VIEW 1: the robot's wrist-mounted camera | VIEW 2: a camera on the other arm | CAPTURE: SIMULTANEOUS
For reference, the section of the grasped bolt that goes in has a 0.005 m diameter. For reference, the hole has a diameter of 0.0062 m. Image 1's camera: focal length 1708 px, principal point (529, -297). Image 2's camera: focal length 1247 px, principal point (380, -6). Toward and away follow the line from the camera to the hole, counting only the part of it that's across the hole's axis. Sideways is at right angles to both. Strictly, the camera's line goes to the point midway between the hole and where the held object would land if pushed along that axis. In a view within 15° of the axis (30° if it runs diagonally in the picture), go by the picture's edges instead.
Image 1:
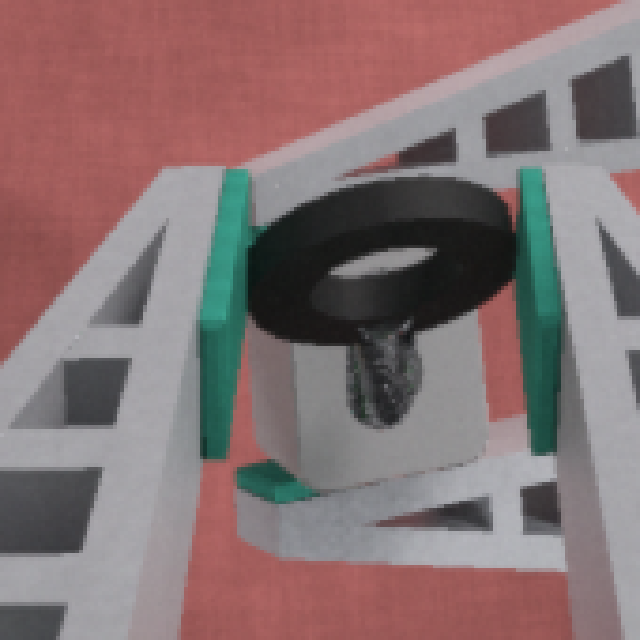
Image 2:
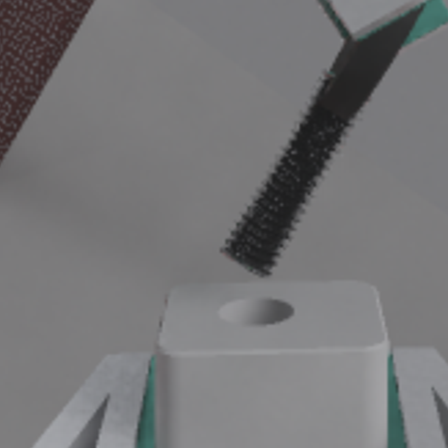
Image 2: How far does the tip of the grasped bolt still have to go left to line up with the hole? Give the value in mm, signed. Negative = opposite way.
-1
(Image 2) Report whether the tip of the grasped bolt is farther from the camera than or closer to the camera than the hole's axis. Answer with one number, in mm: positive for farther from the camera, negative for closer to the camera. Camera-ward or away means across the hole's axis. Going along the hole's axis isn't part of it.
1
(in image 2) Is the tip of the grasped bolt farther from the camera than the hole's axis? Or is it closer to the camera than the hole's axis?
farther
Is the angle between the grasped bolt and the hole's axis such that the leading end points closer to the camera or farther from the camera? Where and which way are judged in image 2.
closer
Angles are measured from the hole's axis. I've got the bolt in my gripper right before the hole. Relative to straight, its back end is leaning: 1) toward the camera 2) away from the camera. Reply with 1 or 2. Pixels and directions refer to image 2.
2
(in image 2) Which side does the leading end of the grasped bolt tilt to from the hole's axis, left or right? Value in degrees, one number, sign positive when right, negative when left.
-30.4
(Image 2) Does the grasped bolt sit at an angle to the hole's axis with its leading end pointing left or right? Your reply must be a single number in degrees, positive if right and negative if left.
-30.4
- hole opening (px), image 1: (384, 374)
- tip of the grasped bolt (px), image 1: (380, 398)
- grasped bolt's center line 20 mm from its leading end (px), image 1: (382, 283)
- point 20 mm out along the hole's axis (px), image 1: (468, 412)
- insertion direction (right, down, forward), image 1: [-0.36, 0.23, 0.91]
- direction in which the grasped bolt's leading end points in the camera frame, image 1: [-0.07, 0.68, 0.73]
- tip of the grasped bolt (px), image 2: (244, 264)
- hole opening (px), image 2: (256, 311)
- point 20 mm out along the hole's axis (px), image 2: (256, 69)
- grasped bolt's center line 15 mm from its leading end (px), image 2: (335, 106)
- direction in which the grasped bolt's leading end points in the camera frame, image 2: [-0.50, 0.86, -0.13]
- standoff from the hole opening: 3 mm
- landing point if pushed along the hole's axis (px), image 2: (244, 305)
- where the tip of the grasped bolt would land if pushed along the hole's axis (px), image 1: (368, 391)
